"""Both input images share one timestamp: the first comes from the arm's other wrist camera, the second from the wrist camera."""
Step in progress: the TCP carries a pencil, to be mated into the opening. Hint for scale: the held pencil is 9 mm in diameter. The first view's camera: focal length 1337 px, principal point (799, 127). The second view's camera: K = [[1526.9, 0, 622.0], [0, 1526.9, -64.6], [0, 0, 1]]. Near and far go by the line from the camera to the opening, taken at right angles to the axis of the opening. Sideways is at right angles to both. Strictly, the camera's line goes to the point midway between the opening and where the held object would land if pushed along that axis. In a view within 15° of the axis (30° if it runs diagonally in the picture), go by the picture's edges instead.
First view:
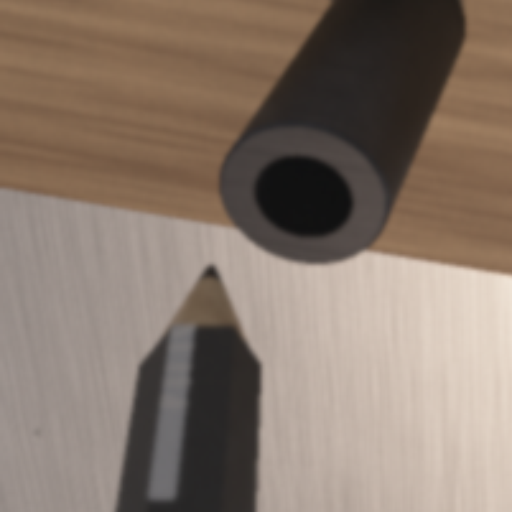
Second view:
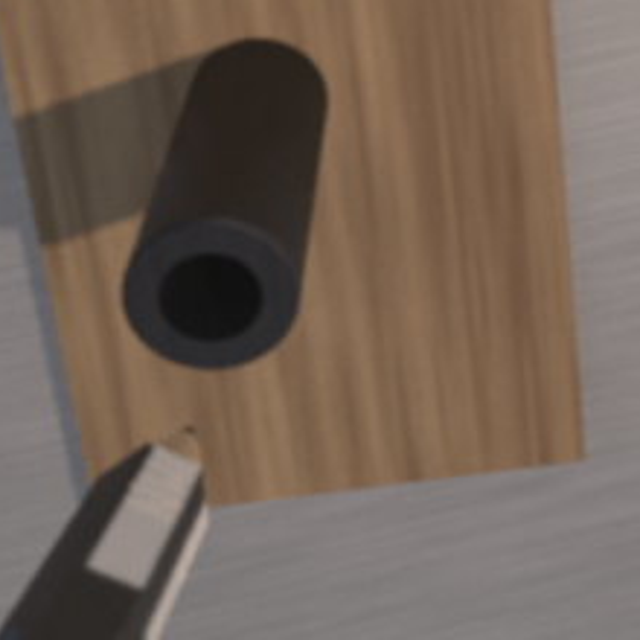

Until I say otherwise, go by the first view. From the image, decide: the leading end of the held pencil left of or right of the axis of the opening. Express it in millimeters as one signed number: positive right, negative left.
-4
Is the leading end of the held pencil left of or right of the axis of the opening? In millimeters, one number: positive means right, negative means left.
-4
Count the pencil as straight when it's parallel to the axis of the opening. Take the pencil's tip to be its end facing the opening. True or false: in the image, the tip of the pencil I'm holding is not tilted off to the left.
False
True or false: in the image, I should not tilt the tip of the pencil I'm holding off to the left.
True
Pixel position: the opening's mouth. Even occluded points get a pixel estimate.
(303, 197)
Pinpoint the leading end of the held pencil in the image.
(211, 268)
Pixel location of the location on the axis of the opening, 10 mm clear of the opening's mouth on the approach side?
(272, 254)
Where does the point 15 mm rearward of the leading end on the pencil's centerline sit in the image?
(200, 377)
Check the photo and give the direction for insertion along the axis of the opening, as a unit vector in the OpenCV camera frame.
[-0.04, -0.47, 0.88]
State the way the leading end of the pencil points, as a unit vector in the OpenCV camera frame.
[-0.31, -0.48, 0.82]
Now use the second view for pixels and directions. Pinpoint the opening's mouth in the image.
(210, 297)
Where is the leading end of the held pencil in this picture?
(189, 431)
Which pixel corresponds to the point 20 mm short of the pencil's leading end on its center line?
(131, 539)
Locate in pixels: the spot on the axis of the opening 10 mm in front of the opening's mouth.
(195, 361)
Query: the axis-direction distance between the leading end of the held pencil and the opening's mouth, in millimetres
14
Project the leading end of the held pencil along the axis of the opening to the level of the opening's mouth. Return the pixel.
(212, 335)
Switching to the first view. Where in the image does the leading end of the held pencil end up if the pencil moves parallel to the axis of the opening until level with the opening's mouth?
(261, 186)
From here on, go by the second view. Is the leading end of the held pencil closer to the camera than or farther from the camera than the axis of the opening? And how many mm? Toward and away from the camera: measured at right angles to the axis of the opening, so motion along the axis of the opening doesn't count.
4 mm farther
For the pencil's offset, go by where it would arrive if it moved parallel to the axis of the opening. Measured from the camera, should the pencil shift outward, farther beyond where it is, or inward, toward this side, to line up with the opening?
Inward
